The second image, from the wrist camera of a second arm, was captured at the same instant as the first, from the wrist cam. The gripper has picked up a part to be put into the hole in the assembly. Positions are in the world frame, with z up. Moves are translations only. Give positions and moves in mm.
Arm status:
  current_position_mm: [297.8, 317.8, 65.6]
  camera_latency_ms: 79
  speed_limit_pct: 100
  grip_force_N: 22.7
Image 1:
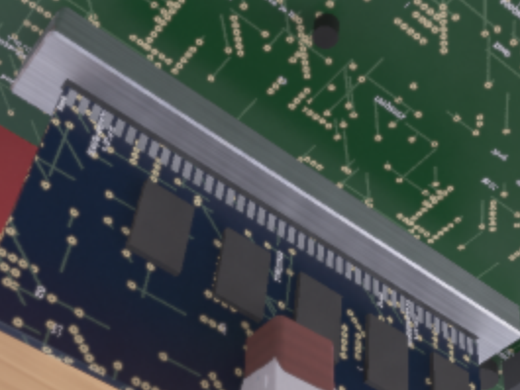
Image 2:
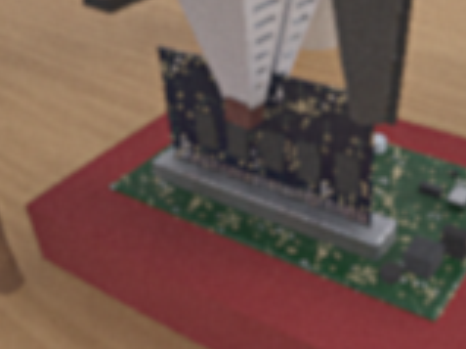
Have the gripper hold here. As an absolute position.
[297.8, 317.8, 65.6]

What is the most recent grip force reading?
22.7 N
